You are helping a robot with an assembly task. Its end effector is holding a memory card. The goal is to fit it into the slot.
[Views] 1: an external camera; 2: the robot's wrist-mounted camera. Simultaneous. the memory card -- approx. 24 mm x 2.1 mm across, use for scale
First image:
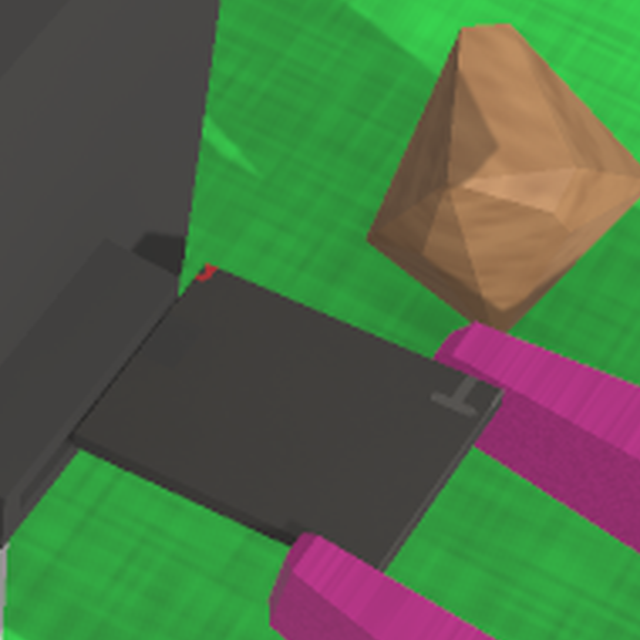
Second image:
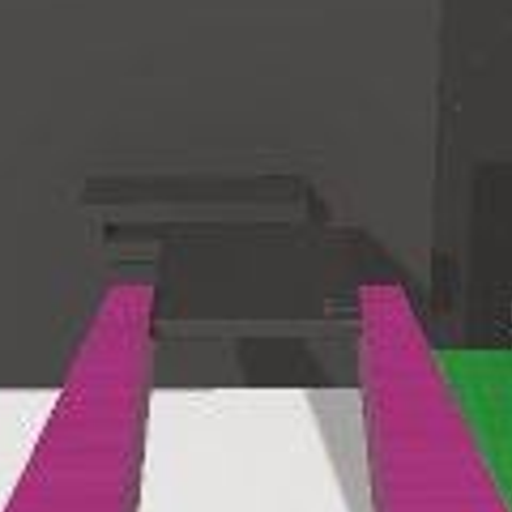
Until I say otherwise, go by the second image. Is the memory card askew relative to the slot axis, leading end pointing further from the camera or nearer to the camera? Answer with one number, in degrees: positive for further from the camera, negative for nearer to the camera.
7

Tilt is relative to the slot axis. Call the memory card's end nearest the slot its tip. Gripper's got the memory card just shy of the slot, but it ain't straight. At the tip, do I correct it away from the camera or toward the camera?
Toward

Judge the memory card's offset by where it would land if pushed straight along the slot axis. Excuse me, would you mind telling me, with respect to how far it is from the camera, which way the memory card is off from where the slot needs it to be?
Too near the camera

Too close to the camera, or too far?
Too close.
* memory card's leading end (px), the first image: (140, 352)
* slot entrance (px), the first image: (92, 412)
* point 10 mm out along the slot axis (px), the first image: (182, 462)
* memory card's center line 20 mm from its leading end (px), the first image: (324, 435)
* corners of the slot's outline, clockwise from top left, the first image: (162, 316), (159, 334), (19, 510), (20, 494)
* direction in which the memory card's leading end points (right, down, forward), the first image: [-0.82, -0.43, 0.37]
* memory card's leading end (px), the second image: (253, 228)
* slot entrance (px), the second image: (194, 232)
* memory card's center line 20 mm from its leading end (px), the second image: (255, 287)
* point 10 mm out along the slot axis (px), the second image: (191, 268)
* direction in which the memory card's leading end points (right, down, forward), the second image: [-0.01, -0.16, 0.99]
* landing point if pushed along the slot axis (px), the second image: (253, 227)
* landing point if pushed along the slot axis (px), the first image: (137, 351)
